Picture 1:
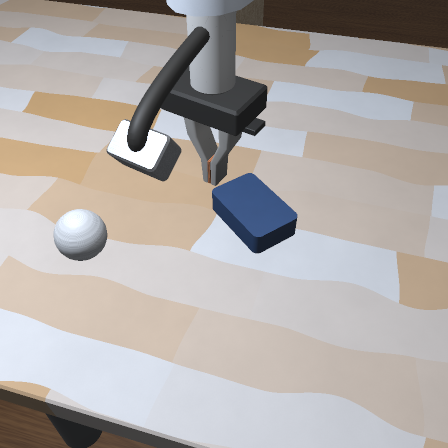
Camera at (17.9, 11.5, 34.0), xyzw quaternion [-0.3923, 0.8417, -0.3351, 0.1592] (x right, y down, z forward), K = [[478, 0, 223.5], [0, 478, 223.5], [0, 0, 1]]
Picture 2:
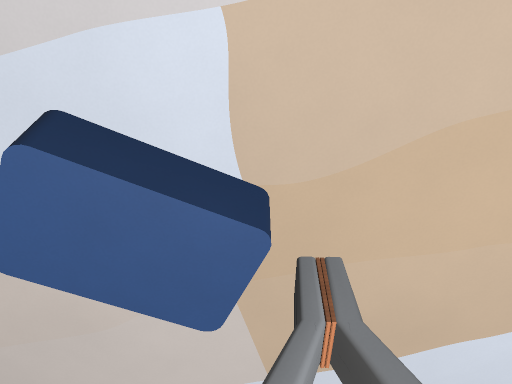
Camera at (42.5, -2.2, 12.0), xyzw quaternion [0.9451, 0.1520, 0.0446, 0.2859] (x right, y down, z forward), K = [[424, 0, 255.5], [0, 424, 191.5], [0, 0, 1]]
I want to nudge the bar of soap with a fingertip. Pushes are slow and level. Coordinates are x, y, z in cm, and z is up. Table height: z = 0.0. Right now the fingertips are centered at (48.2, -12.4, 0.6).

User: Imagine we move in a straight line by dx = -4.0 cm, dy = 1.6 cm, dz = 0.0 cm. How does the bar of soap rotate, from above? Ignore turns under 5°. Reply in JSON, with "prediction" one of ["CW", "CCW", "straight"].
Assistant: {"prediction": "CCW"}

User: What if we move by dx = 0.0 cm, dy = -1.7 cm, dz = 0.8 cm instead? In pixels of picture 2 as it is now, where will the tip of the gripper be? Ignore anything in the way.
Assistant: (302, 324)
